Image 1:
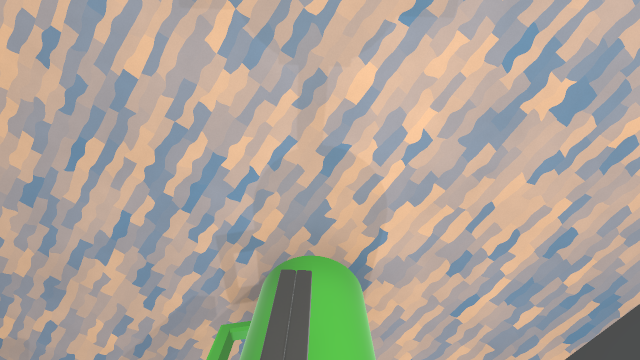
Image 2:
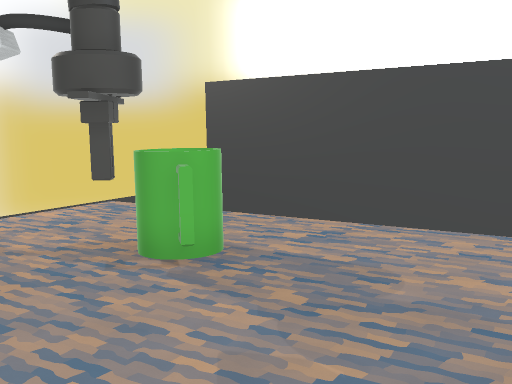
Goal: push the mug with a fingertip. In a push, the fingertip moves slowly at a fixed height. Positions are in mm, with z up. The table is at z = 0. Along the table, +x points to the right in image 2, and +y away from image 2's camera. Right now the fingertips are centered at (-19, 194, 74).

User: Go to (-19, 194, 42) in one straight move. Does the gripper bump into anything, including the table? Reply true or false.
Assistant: false
